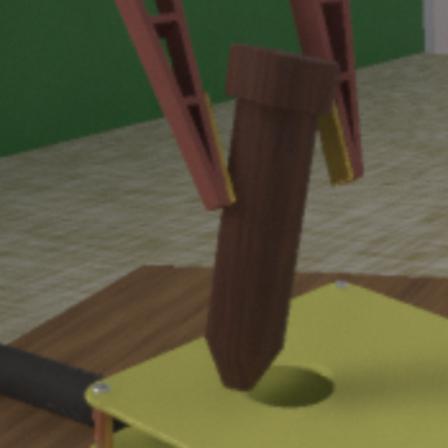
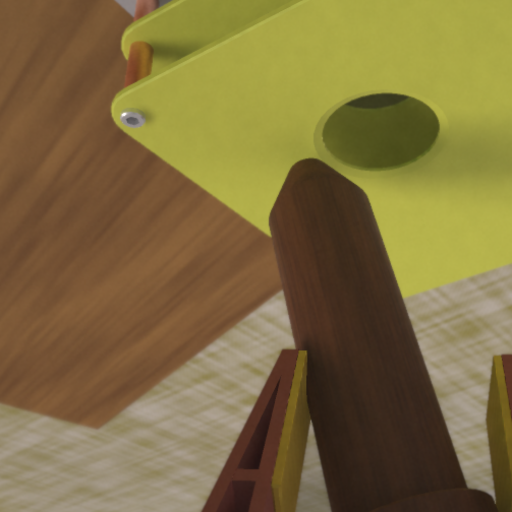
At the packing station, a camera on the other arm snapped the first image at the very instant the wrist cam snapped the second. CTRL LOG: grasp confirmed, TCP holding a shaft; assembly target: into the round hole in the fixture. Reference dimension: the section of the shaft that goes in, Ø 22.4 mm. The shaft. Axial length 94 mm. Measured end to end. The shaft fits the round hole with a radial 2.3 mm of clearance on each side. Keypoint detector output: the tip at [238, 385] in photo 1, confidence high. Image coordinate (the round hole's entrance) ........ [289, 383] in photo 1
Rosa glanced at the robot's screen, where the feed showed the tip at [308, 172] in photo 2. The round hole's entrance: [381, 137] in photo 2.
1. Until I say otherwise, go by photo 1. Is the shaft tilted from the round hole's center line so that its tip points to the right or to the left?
Left
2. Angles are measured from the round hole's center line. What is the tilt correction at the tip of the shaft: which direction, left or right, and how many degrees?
Right, 7°
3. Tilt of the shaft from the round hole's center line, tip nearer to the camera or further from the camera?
Nearer
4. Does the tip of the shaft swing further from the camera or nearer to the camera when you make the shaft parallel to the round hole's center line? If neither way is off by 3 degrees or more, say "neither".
Further
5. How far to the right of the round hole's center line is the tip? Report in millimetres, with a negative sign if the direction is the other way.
-15
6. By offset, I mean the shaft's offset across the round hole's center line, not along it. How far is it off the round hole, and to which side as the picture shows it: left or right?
15 mm to the left
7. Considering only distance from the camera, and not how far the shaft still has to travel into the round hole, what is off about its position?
It is too close to the camera
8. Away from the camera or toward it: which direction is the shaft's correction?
Away from the camera.
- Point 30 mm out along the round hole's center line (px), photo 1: [291, 291]
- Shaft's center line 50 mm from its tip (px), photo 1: [262, 215]
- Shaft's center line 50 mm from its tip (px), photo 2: [360, 358]
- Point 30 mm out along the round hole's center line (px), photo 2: [394, 249]
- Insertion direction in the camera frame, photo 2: [-0.10, -0.85, 0.52]
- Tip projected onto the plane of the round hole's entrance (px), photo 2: [307, 156]
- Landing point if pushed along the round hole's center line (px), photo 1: [238, 399]
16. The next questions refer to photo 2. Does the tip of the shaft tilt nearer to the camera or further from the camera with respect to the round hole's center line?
Further
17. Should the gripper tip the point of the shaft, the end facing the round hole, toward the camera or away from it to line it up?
Toward the camera
